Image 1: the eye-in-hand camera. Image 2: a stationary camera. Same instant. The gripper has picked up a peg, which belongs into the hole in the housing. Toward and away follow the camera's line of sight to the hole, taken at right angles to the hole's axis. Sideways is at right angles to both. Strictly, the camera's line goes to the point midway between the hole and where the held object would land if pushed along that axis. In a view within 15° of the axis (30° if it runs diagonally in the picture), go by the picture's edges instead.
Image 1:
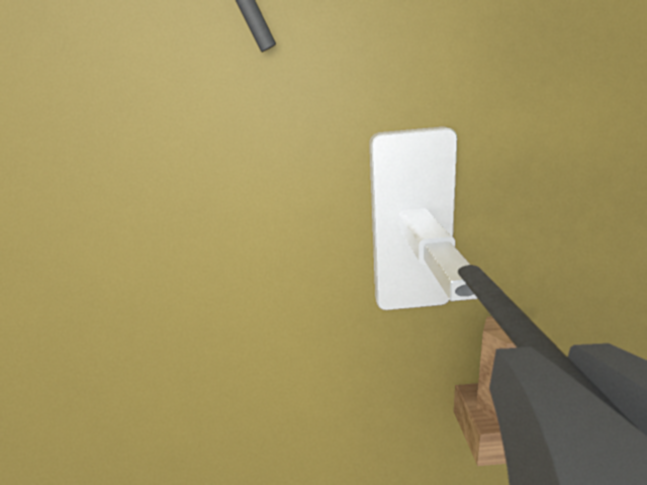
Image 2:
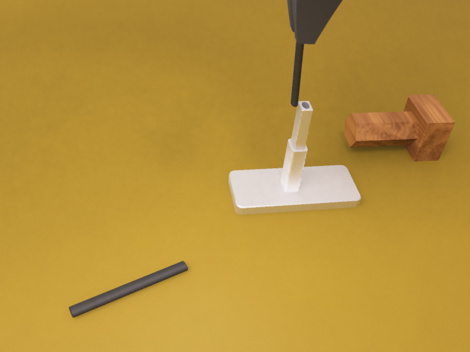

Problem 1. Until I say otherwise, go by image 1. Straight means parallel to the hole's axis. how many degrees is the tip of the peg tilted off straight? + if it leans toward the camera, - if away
-6°
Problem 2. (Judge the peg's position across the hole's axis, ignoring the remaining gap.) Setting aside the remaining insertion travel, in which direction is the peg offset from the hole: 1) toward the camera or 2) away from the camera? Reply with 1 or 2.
1
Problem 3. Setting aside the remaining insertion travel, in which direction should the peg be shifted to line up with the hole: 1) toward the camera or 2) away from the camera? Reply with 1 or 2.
2
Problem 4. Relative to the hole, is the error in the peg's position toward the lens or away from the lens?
Toward the lens
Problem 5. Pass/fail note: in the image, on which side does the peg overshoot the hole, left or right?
Right
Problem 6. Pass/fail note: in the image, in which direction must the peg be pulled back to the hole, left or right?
Left
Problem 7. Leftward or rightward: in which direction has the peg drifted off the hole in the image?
Rightward
